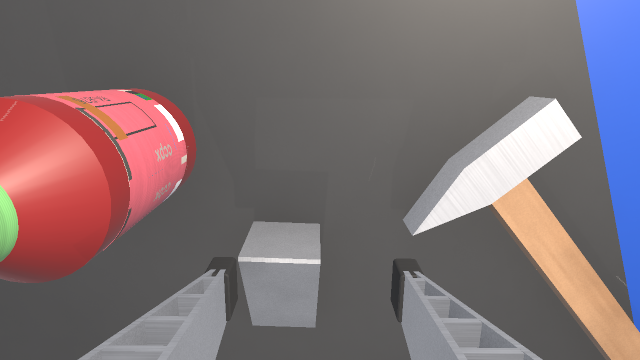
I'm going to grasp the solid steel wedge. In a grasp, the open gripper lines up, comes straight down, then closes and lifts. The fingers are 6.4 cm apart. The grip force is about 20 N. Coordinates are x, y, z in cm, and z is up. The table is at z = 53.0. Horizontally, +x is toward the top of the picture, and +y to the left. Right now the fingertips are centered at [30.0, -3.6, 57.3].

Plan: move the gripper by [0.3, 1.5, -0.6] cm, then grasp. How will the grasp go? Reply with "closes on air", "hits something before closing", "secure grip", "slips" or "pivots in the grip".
secure grip

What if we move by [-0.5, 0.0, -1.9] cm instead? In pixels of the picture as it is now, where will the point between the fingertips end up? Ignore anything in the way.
[314, 270]

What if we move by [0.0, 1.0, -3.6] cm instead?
[294, 244]

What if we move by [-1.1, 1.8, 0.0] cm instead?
[272, 304]

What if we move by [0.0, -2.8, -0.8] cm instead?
[380, 270]

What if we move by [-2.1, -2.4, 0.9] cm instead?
[372, 337]
